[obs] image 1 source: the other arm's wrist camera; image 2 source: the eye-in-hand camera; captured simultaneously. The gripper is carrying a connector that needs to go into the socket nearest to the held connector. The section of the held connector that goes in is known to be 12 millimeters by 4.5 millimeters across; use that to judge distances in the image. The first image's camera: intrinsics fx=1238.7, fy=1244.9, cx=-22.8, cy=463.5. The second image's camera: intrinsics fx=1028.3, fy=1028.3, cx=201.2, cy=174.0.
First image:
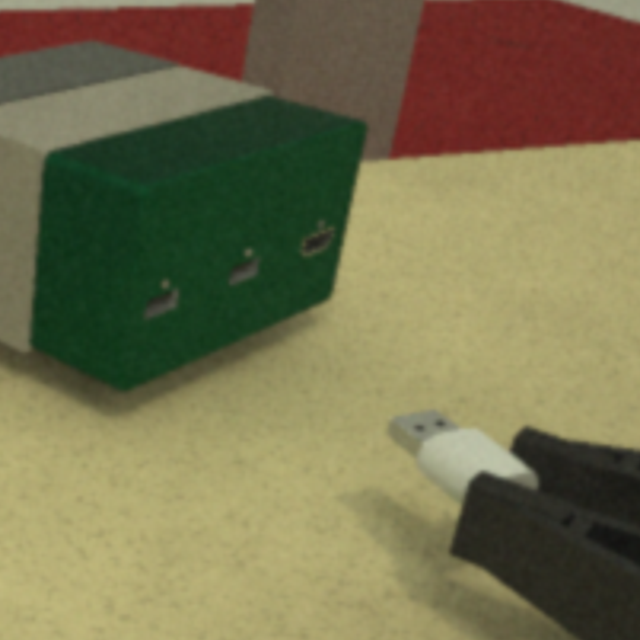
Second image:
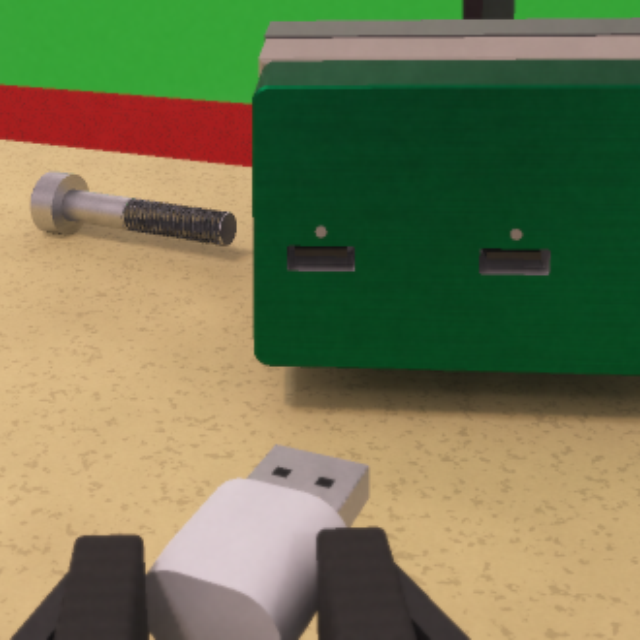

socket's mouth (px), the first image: (161, 303)
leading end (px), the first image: (410, 421)
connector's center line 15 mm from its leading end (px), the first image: (456, 457)
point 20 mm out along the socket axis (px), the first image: (227, 331)
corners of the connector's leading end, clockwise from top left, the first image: (389, 416), (435, 408), (430, 426), (385, 435)
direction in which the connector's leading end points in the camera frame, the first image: [-0.37, -0.52, 0.77]
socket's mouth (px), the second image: (320, 258)
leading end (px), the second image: (321, 470)
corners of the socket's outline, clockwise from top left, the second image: (286, 245), (355, 246), (354, 271), (286, 270)
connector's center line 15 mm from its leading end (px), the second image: (269, 539)
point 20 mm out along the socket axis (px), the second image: (321, 297)
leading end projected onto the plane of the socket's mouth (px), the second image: (319, 274)
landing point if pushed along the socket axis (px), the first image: (160, 315)
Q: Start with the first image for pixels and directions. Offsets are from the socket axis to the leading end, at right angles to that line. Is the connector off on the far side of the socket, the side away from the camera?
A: Yes
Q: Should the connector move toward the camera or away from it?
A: toward
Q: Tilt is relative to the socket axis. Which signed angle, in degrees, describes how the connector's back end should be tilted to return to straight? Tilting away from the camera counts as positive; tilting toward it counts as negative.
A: +19°
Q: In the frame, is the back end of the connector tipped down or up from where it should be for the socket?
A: down
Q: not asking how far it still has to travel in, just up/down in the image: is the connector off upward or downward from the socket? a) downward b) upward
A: a
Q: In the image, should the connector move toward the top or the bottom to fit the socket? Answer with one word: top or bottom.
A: top
